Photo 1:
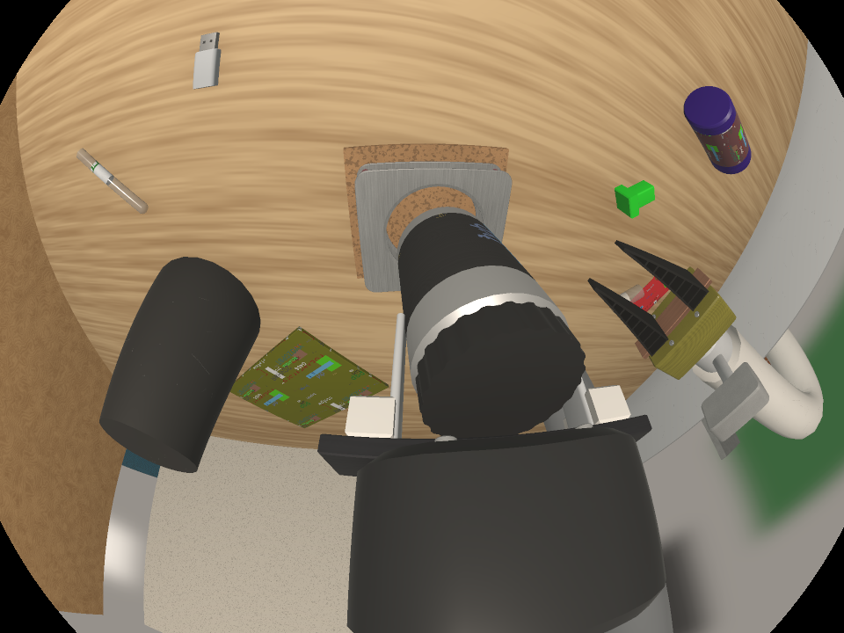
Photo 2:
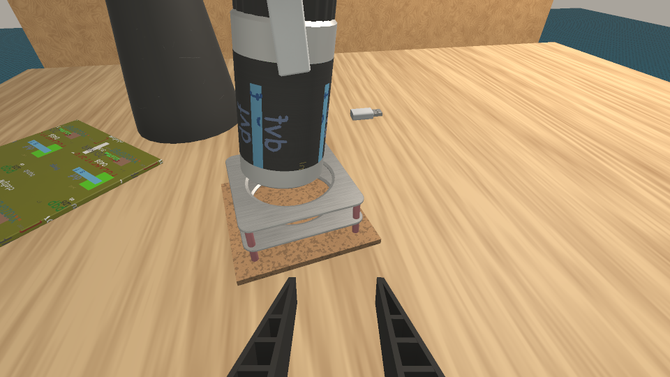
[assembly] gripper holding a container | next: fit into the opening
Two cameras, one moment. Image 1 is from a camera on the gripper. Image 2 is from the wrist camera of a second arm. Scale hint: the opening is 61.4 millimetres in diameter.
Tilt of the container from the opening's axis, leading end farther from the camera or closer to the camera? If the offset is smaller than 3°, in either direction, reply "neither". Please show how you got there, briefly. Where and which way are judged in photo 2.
Leading end at (282, 167)
50 mm back along its center line: (283, 97)
If it were straight, that would be at (273, 98)
The difference has a component of 1.1 px farther from the camera
At about 0.63 px/mm, that's 1.1 / 0.63 = 1.7 mm
Its rear end leans asin(1.7 / 50) = 2° that way, so its leading end points closer to the camera
Answer: neither

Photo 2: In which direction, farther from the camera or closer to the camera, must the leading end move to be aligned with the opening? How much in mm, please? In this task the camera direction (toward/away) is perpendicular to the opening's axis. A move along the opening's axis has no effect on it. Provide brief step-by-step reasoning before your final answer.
Photo 2: leading end at (282, 167), opening at (290, 177)
Photo 1: leading end at (444, 251), opening at (436, 234)
Let g be the gap along the axis, d the offset away from photo 2's camera, and s the offset to the right in photo 2
s ≈ -4.9 mm
In photo 2 it looks 7.7 mm out along the axis: 0.81 g + 0.58 d + 0.01 s = 7.7
In photo 1 it looks 1.0 mm across the axis (right is positive): -0.86 d + 0.51 s = 1.0
Solving: g = 12.5 mm, d = -4.1 mm
Answer: farther, 4.1 mm

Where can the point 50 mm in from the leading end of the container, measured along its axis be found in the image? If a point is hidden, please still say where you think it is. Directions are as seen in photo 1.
(464, 295)

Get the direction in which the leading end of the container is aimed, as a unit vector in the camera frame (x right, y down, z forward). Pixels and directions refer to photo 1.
[-0.12, -0.57, 0.81]

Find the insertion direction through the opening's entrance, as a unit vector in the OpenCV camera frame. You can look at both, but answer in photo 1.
[-0.13, -0.67, 0.73]

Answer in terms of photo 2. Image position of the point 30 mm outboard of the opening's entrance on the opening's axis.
(286, 141)

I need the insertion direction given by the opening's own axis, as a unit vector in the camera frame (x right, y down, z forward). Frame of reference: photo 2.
[0.00, 0.79, 0.61]

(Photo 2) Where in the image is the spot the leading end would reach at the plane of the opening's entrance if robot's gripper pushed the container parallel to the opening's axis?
(284, 181)

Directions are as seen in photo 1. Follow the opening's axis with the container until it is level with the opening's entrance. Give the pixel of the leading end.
(440, 241)
